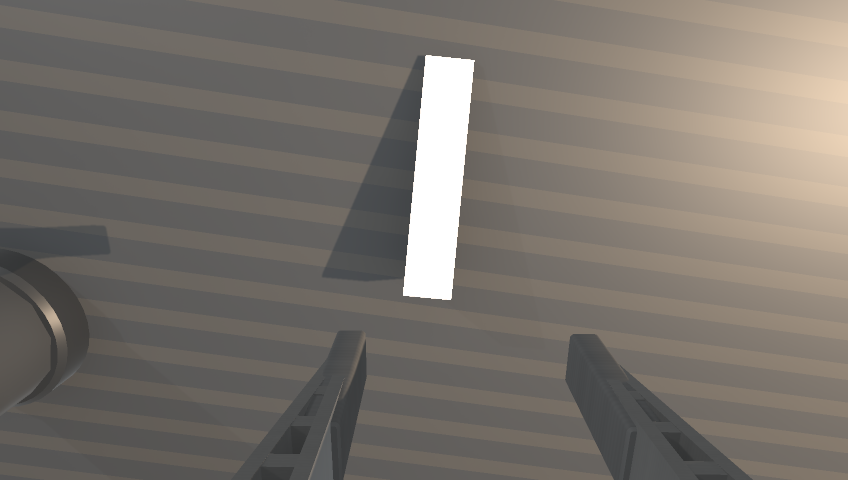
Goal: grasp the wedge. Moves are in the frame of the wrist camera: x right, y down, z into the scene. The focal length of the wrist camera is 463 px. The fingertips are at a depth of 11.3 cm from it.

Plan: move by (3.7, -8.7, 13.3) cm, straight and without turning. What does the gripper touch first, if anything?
The wedge
